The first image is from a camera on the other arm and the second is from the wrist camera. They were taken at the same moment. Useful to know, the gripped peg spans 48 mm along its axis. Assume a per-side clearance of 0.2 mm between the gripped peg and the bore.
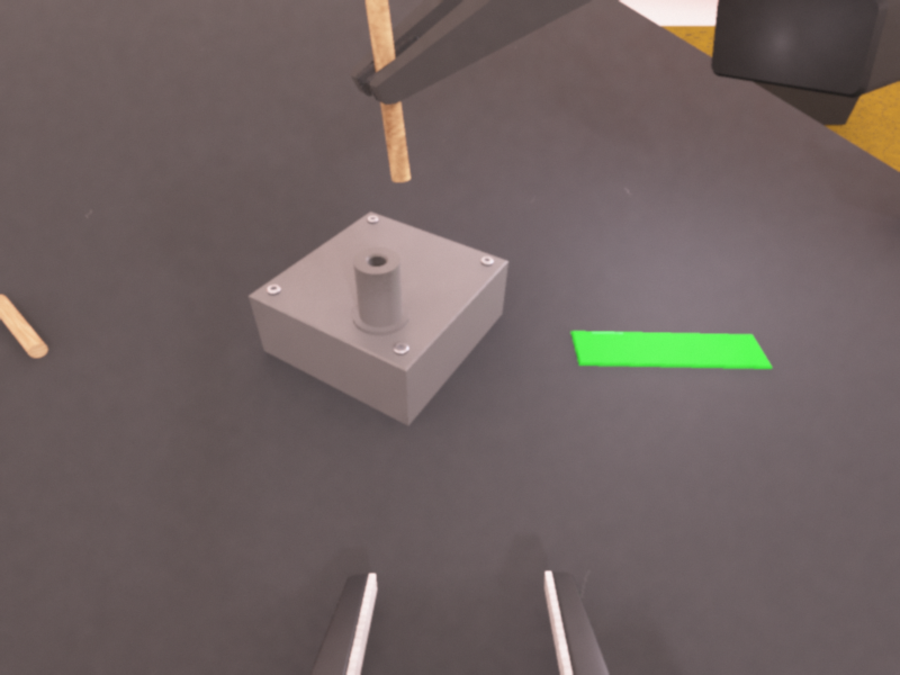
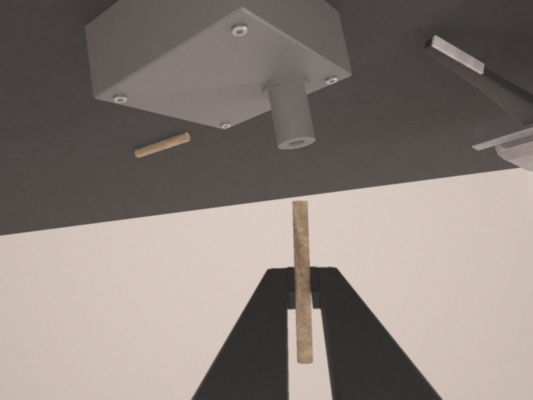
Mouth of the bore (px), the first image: x=376, y=260
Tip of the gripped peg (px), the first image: x=401, y=178
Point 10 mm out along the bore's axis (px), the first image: x=374, y=228
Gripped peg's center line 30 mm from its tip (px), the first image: x=383, y=48
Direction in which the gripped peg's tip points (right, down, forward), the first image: [0.08, 0.81, 0.58]
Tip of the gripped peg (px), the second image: x=299, y=201
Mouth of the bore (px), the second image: x=296, y=143
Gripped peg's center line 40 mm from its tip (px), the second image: x=304, y=334
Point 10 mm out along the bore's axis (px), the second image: x=302, y=172
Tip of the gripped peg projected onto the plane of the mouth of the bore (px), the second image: x=287, y=137
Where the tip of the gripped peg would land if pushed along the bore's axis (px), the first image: x=403, y=247

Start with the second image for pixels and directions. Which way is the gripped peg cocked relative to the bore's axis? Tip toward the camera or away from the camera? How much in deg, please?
Toward, 2°

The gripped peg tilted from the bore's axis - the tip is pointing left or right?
Right

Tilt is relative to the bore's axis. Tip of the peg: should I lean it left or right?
Left.

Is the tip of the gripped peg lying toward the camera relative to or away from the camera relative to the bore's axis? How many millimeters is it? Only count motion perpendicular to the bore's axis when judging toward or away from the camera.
Toward, 9.3 mm

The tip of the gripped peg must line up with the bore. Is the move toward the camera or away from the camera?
Away
